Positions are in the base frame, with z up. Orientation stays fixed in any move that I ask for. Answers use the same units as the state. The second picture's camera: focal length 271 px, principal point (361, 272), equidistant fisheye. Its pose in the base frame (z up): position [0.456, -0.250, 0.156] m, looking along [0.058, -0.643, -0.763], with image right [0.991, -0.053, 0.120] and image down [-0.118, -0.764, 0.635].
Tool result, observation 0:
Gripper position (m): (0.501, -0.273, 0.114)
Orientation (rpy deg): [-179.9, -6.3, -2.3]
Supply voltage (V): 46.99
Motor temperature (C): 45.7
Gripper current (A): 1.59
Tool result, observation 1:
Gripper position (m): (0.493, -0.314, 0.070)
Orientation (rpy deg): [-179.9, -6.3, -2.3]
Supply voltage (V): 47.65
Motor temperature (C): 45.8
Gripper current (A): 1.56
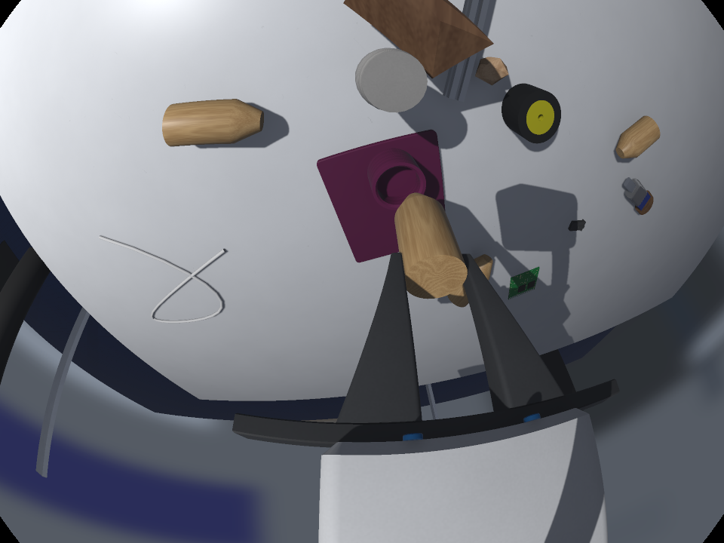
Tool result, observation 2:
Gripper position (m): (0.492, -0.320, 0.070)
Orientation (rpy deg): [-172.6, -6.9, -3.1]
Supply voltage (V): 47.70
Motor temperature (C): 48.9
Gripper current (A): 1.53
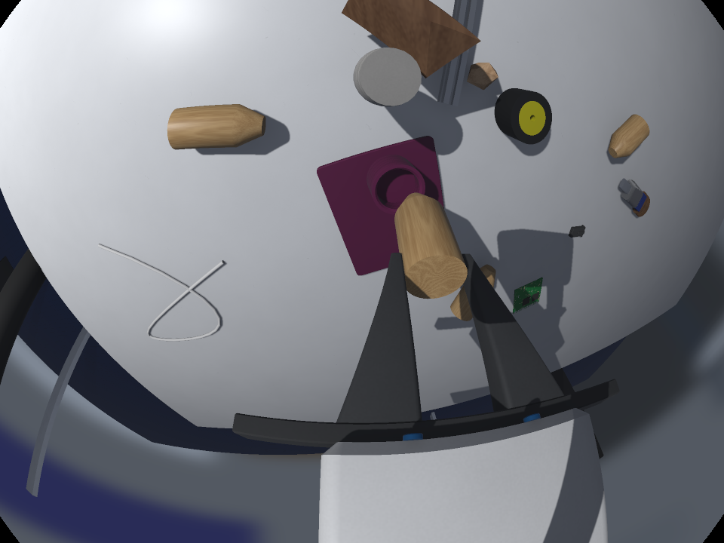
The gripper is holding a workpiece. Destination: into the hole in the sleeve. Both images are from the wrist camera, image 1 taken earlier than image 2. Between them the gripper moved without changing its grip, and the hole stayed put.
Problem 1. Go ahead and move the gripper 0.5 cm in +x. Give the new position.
(0.497, -0.320, 0.070)
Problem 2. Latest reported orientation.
[-172.6, -6.9, -3.1]
